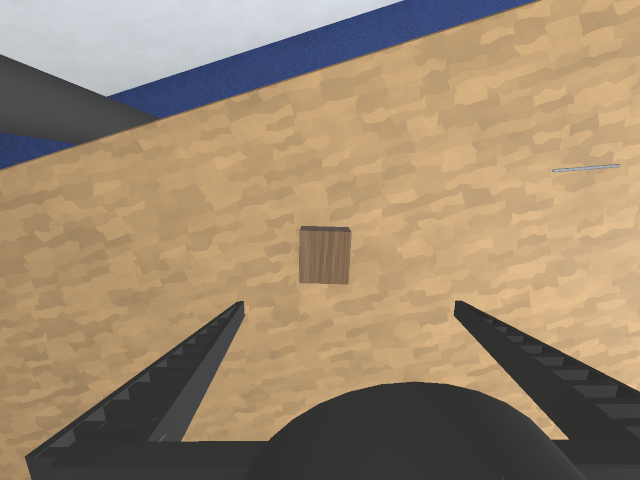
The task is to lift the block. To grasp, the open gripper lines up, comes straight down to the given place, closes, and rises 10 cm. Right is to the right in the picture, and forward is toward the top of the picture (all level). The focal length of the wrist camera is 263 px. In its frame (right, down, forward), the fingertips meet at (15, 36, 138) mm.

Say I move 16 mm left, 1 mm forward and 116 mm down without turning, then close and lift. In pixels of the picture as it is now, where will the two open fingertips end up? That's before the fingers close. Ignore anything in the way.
(261, 250) and (376, 250)

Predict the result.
It's held firmly, and lifts cleanly.

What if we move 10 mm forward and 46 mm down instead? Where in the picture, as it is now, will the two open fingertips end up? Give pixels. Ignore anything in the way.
(262, 263) and (422, 263)

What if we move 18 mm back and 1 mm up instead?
(246, 340) and (451, 340)

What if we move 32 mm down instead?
(258, 285) and (429, 284)
